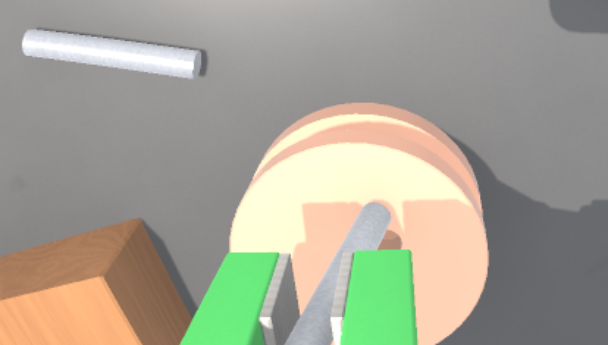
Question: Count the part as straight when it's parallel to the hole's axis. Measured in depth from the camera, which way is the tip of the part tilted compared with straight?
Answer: Toward the camera
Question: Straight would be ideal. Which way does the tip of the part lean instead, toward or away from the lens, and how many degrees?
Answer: Toward the lens, 3°
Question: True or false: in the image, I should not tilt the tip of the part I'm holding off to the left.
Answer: False
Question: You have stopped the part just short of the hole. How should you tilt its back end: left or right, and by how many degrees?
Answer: Right, 12°
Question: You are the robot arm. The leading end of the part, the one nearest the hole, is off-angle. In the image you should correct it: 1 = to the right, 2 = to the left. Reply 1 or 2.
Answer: 2
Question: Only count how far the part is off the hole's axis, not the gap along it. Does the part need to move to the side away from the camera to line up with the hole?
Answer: Yes
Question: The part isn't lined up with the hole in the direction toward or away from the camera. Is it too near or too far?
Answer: Too near
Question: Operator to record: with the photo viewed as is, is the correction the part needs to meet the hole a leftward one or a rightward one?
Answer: Rightward
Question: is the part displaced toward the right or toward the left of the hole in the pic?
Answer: toward the left
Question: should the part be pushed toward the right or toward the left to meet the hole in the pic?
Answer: toward the right
